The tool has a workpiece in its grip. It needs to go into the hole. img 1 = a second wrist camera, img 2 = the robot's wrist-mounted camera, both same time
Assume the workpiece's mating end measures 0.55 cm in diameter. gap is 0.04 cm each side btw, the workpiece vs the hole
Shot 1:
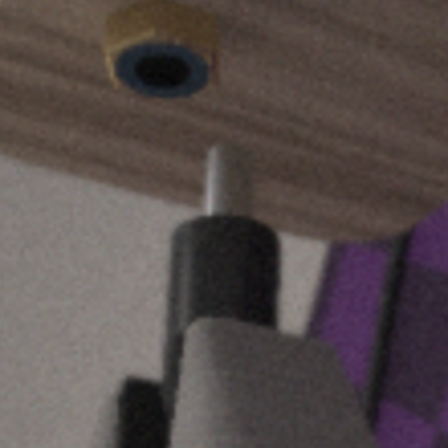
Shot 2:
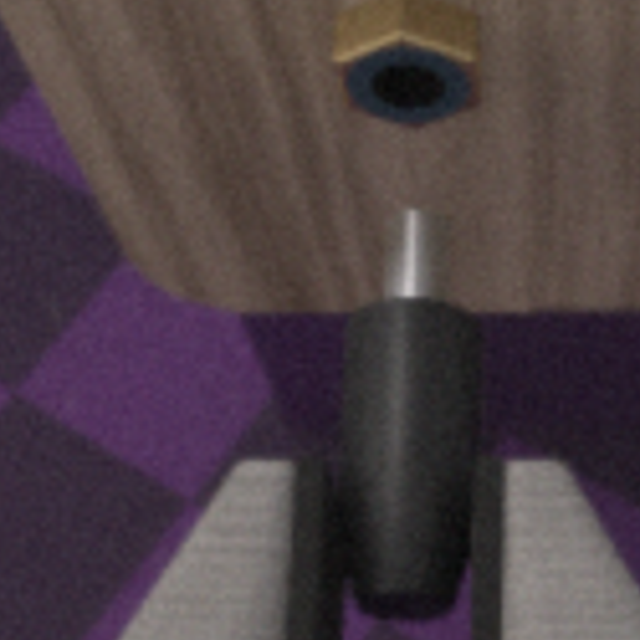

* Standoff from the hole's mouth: 8 mm
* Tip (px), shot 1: (230, 151)
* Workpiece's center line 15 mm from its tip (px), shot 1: (224, 275)
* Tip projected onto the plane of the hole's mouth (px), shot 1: (232, 91)
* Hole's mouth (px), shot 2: (408, 86)
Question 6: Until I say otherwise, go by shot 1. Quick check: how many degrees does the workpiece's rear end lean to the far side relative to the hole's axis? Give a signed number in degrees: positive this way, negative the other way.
0
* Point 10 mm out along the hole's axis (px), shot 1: (157, 151)
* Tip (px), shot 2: (419, 219)
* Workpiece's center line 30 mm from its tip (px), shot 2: (407, 543)
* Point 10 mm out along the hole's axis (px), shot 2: (404, 188)
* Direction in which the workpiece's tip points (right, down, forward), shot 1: [0.01, -0.92, 0.39]
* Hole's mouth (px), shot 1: (162, 71)
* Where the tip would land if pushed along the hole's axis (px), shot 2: (422, 143)
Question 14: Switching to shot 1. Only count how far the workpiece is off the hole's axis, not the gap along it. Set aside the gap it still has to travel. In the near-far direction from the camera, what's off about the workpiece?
It's too far from the camera.
